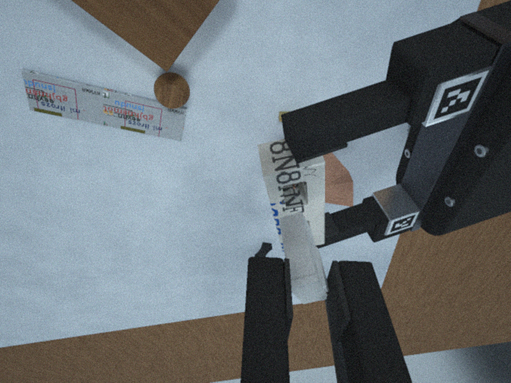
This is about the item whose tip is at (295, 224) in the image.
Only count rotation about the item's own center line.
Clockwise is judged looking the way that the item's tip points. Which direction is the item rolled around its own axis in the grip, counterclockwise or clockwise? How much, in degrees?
counterclockwise, 25°
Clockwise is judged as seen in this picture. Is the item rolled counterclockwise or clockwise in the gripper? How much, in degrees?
counterclockwise, 25°
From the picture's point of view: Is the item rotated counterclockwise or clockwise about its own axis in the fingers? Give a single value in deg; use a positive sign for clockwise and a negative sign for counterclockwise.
-25
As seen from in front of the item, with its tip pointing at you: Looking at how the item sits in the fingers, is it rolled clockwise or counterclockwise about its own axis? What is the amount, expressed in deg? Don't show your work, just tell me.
clockwise, 25°
